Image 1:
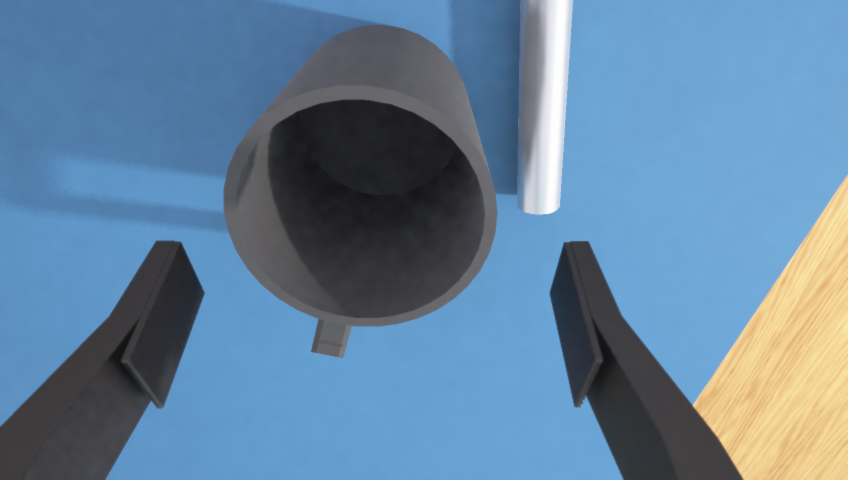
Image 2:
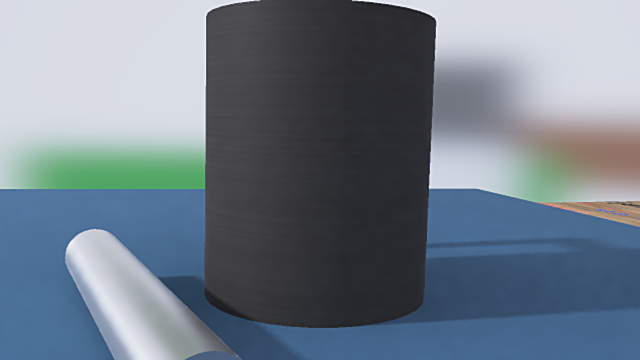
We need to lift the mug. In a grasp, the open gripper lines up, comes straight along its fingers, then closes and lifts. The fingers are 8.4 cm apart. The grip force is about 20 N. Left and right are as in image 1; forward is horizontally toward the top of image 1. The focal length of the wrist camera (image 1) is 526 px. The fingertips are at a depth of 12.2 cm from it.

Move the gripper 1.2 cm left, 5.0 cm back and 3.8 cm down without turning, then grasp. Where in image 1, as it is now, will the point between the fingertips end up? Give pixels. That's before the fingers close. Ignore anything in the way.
(356, 328)

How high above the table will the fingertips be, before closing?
8.4 cm

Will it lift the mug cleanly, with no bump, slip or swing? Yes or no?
No
